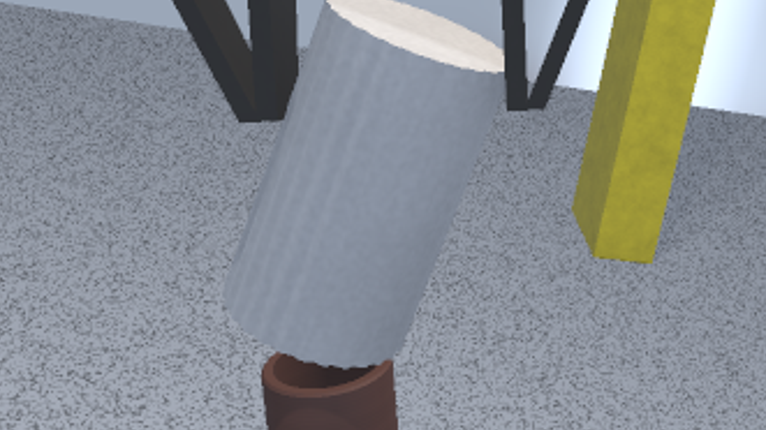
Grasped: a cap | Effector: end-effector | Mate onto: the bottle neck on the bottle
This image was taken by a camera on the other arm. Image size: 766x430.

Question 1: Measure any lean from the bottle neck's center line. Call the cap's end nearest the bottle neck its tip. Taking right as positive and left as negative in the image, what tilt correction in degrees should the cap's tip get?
23°

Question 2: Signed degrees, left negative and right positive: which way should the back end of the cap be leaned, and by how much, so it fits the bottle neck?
-23°

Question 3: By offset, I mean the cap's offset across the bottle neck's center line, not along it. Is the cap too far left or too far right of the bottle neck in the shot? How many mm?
Left, 0.7 mm
